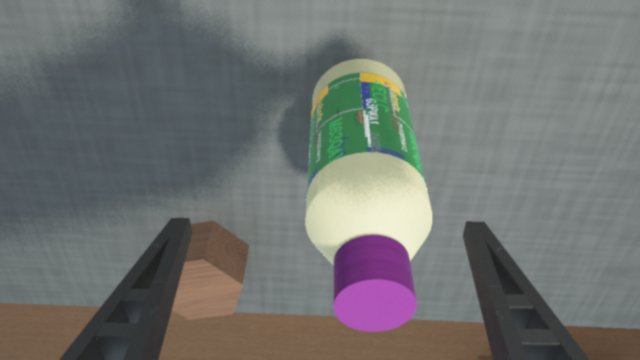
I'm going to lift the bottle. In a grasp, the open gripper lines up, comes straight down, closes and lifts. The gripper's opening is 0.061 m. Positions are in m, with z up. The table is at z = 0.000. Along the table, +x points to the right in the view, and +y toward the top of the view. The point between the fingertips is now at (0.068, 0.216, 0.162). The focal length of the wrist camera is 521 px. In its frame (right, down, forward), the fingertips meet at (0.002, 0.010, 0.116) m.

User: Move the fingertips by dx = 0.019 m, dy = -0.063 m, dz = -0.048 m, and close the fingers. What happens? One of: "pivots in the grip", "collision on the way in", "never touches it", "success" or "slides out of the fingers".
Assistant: success
